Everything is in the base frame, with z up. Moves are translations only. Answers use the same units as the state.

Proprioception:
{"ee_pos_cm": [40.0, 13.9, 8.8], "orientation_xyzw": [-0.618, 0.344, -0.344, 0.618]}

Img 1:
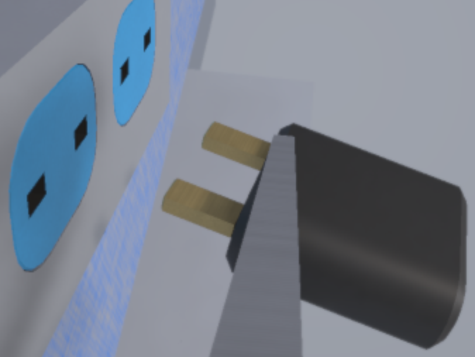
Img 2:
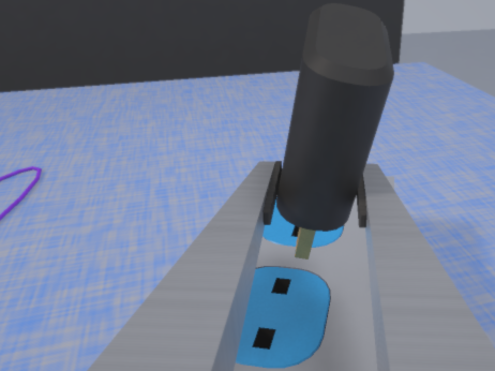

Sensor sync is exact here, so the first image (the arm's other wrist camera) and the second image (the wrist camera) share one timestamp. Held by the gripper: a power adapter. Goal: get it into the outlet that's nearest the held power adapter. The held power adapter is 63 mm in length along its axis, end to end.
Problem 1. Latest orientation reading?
[-0.618, 0.344, -0.344, 0.618]

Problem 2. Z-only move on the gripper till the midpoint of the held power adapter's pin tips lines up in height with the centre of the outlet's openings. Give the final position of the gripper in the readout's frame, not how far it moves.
[40.0, 13.9, 6.6]

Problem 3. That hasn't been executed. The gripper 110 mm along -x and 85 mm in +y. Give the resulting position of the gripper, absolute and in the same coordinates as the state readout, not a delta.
[29.0, 22.4, 8.8]
